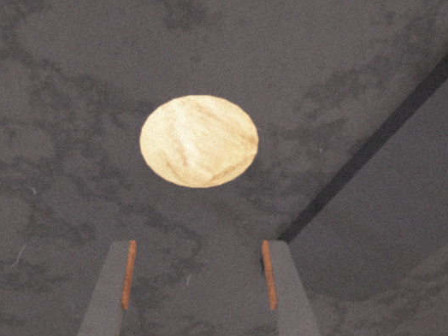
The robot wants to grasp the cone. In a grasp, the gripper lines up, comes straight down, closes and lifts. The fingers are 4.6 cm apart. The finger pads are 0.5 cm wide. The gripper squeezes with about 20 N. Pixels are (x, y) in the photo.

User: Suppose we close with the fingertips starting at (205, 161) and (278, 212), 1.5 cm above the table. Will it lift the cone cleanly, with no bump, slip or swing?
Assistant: No
